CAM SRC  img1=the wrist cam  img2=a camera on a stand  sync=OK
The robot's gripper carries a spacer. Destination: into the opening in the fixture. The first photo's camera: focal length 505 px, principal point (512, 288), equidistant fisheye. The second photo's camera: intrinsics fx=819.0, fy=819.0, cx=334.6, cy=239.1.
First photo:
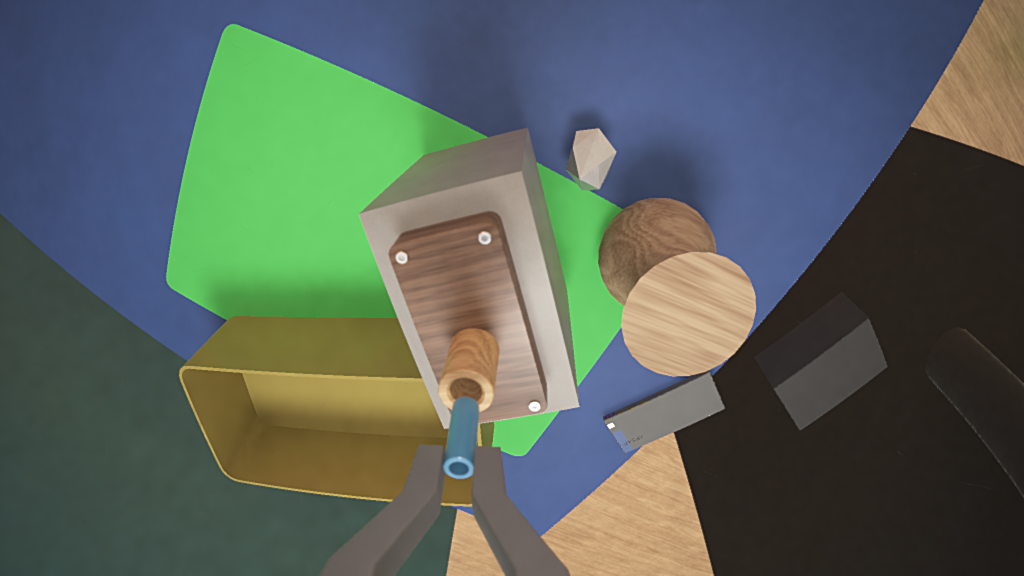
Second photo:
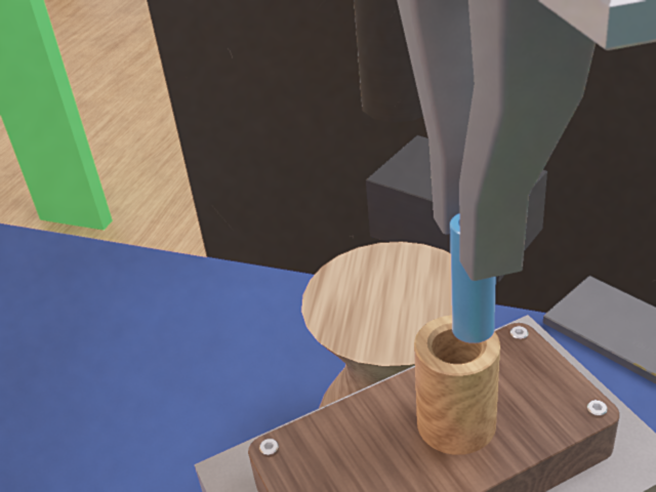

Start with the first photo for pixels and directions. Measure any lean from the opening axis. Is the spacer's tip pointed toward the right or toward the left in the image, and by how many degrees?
Toward the left, 3°

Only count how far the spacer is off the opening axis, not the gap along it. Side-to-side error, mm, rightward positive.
1.1 mm

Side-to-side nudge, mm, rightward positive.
-1.1 mm

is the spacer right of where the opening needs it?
yes

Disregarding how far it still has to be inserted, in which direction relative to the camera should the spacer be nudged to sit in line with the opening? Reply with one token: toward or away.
toward
